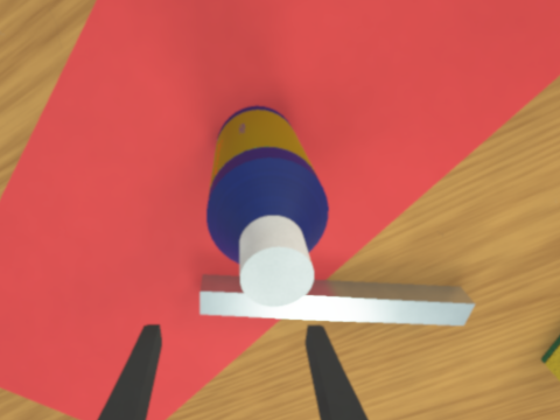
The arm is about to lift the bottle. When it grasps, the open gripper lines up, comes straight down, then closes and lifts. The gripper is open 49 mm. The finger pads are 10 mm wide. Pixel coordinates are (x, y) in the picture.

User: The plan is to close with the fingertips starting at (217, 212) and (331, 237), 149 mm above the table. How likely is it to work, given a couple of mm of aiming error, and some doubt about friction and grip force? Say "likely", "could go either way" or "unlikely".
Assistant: could go either way
